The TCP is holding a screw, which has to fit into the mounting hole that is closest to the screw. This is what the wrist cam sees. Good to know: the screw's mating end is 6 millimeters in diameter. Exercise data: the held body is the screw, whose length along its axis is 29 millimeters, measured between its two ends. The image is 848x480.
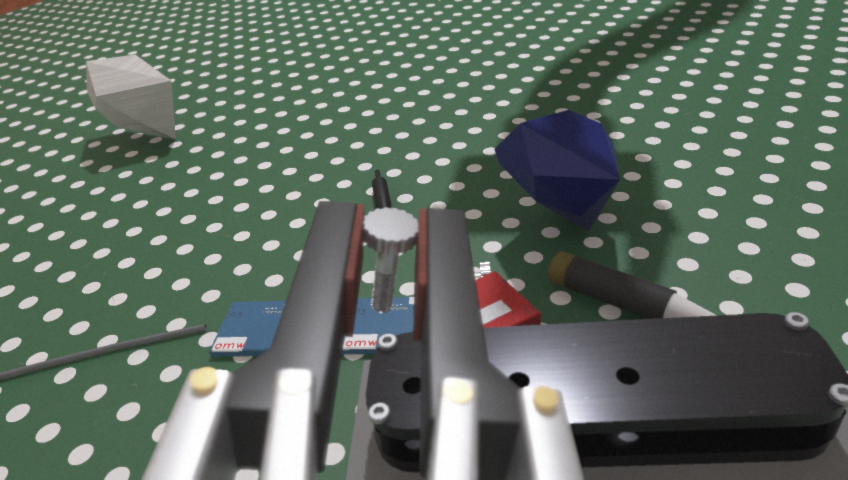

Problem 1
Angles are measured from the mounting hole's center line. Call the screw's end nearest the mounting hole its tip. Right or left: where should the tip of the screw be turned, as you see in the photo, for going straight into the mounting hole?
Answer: right
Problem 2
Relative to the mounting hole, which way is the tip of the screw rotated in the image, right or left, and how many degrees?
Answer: Left, 13 degrees
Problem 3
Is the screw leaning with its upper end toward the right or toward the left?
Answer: Its upper end is leaning toward the right.
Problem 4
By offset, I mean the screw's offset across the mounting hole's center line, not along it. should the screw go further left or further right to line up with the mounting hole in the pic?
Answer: further right
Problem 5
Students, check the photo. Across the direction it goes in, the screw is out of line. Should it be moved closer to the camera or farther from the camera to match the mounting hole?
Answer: Farther
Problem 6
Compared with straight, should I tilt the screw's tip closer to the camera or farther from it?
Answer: Closer to the camera.
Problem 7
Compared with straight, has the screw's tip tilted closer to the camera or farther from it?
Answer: Farther from the camera.
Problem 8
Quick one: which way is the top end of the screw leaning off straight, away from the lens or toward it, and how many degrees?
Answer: Toward the lens, 3°
